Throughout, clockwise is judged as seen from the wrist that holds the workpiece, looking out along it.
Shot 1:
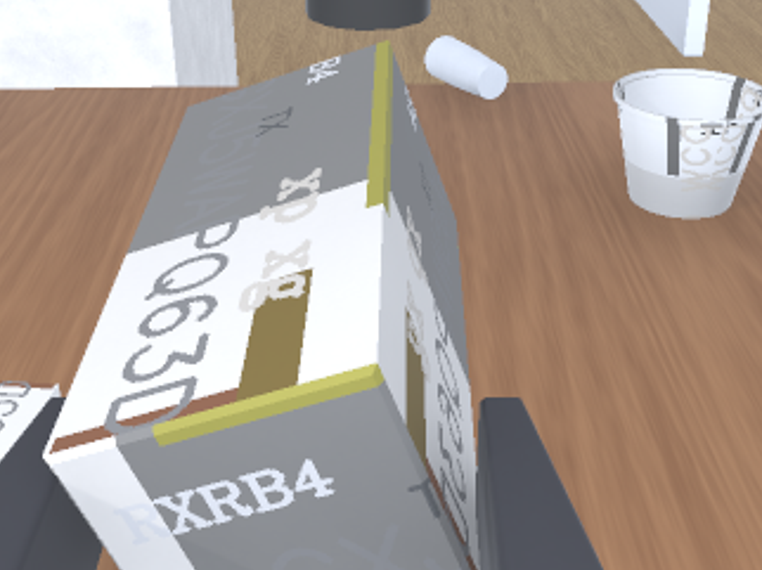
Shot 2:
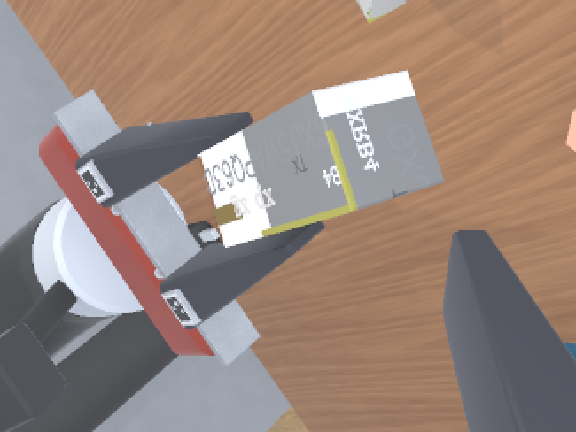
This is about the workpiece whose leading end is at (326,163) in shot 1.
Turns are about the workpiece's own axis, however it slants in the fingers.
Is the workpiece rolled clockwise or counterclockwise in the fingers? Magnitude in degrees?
19 deg counterclockwise
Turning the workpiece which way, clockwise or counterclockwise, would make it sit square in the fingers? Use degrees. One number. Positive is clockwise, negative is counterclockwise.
19
